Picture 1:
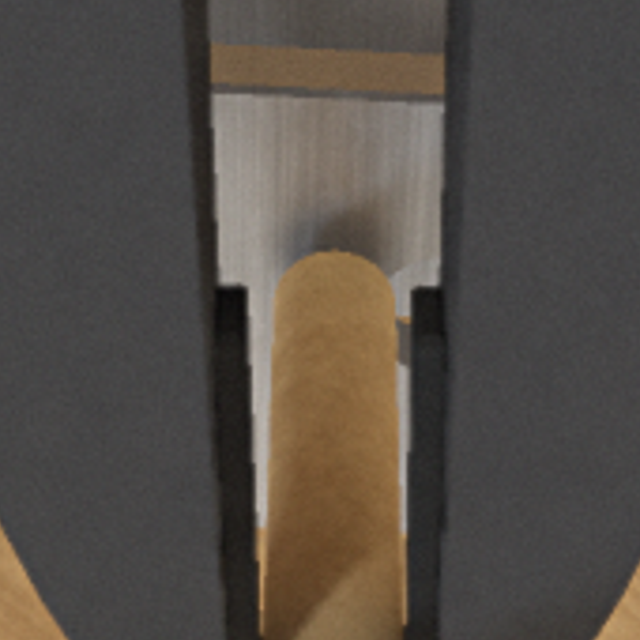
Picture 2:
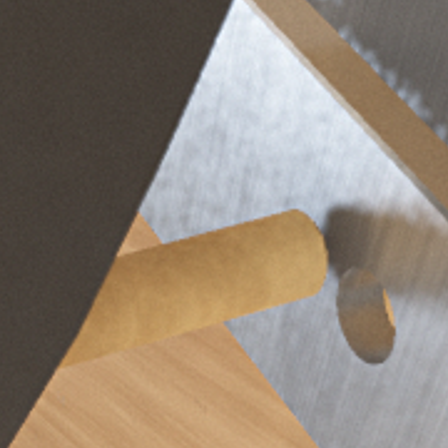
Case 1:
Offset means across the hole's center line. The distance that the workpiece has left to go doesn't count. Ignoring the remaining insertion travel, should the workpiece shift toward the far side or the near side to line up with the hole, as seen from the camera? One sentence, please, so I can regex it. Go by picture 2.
It should shift toward the near side.

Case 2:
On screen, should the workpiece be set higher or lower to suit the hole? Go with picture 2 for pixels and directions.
lower

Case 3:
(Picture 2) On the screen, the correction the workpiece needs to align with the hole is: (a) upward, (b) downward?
(b) downward
